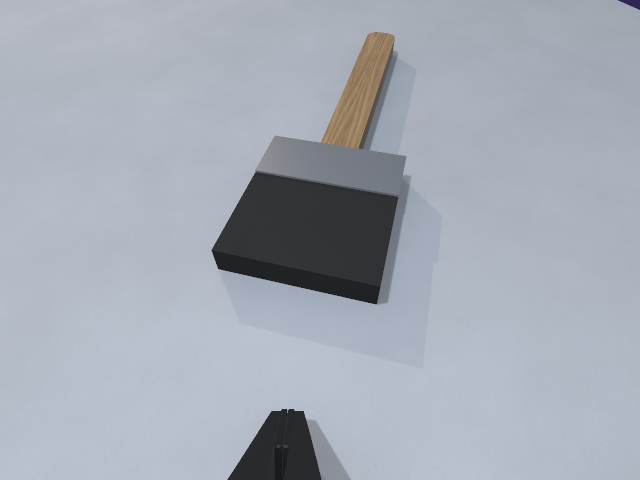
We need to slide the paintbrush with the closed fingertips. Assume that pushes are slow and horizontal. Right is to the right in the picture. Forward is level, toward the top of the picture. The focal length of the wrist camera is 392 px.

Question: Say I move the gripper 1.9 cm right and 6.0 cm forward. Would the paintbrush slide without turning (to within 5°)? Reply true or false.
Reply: true

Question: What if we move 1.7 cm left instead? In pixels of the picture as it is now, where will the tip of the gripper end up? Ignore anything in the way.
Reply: (228, 428)

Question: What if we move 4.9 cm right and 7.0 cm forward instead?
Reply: (420, 239)

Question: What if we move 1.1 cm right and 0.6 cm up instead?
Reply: (326, 422)

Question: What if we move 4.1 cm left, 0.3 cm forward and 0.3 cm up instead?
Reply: (143, 415)

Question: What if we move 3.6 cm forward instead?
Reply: (293, 315)

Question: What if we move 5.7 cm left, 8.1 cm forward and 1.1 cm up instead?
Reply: (152, 201)
